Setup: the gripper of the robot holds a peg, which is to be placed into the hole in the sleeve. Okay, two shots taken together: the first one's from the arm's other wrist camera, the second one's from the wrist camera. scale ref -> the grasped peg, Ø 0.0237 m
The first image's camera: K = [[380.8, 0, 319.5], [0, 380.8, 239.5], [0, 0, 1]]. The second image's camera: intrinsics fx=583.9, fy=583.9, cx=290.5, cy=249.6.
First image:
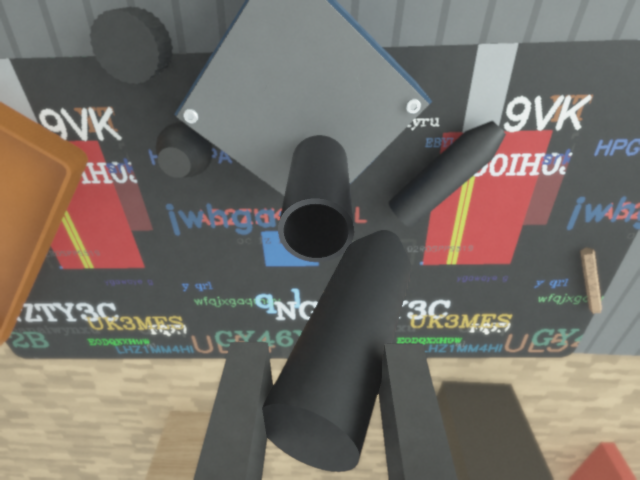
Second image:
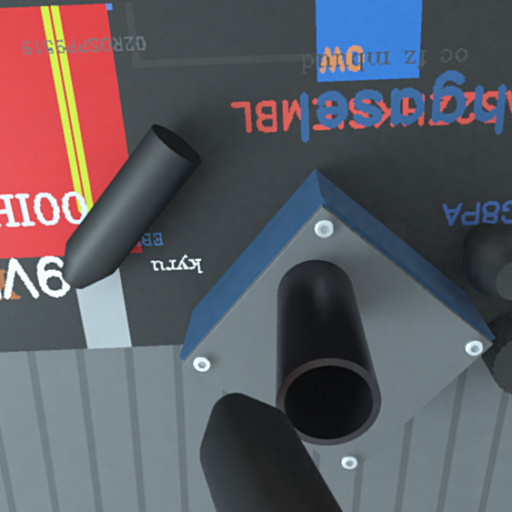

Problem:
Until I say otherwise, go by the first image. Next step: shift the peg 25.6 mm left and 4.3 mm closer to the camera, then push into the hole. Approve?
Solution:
Not yet. Tilt the peg's back end 19° right, pivoting on its tip. Then make that move, and guide it straight in.
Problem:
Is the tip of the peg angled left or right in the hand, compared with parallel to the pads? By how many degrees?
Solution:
Right, 20°
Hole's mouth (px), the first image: (316, 232)
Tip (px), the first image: (385, 243)
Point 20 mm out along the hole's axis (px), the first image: (314, 265)
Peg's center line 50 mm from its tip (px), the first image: (344, 344)
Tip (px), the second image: (232, 411)
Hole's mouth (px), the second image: (328, 403)
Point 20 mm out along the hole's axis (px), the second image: (334, 454)
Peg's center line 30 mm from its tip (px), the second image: (267, 490)
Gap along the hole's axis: 4.6 mm
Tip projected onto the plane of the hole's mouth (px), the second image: (233, 400)
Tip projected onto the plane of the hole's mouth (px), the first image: (384, 236)
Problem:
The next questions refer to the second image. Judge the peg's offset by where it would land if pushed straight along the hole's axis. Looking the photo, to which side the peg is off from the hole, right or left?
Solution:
Left
